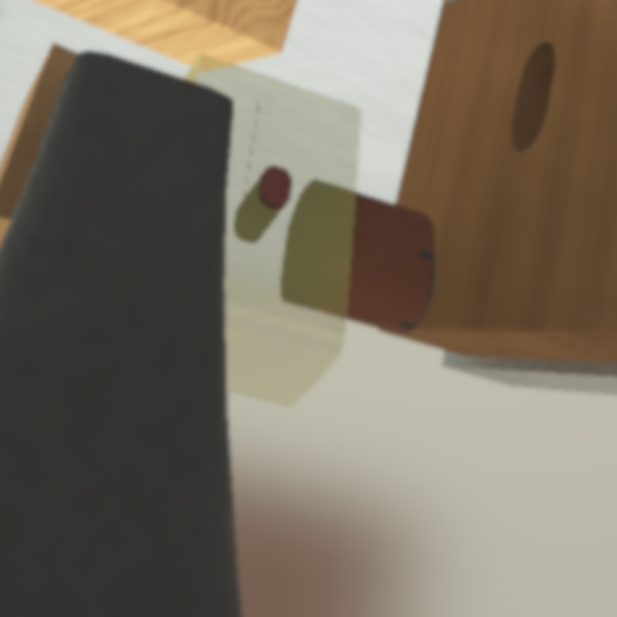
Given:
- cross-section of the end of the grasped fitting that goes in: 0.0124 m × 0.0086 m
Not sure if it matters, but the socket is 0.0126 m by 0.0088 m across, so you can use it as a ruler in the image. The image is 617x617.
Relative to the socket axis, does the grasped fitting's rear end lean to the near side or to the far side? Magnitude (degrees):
3 degrees to the near side
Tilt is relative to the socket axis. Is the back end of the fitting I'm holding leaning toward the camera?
Yes.
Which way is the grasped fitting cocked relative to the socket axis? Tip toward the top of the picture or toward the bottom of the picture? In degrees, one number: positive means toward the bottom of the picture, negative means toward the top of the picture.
0
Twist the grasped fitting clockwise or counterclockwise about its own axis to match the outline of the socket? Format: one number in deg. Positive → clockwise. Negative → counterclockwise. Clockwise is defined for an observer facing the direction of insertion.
+25
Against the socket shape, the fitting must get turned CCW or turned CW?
CW
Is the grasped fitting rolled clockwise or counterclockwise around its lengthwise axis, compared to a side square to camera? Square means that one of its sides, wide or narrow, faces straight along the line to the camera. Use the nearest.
Counterclockwise
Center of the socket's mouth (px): [533, 95]
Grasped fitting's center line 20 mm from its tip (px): [239, 220]
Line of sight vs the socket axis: 67 degrees
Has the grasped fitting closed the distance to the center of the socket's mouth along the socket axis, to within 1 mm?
No
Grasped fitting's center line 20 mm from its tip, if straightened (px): [237, 218]
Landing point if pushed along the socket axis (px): [478, 292]
